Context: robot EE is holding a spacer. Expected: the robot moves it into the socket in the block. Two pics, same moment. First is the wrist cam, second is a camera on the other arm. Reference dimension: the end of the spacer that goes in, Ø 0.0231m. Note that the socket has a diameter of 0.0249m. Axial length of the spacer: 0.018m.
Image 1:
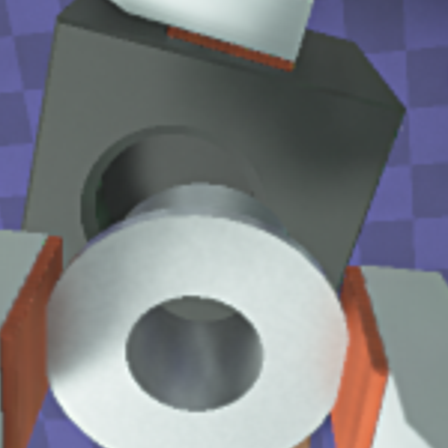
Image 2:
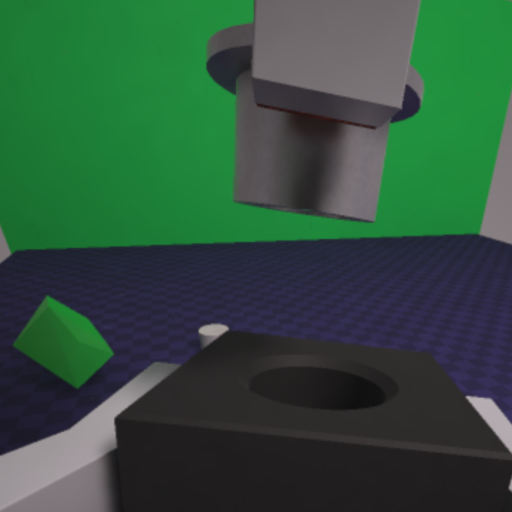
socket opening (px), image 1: (173, 215)
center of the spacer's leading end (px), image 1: (202, 272)
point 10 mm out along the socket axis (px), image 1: (169, 243)
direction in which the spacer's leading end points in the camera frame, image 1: [0.03, -0.45, 0.89]
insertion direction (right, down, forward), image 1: [0.00, -0.44, 0.90]
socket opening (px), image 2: (319, 377)
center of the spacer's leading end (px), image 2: (305, 212)
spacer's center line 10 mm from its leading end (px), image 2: (311, 141)
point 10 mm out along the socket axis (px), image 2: (324, 322)
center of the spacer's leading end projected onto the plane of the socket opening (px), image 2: (293, 367)
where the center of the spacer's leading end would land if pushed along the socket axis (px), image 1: (206, 191)
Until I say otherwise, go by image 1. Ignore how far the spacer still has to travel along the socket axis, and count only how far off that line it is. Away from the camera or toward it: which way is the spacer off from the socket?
toward
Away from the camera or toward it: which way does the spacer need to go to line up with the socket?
away
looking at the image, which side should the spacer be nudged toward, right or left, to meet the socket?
left
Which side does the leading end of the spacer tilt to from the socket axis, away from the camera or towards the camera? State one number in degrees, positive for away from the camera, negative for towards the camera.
-1
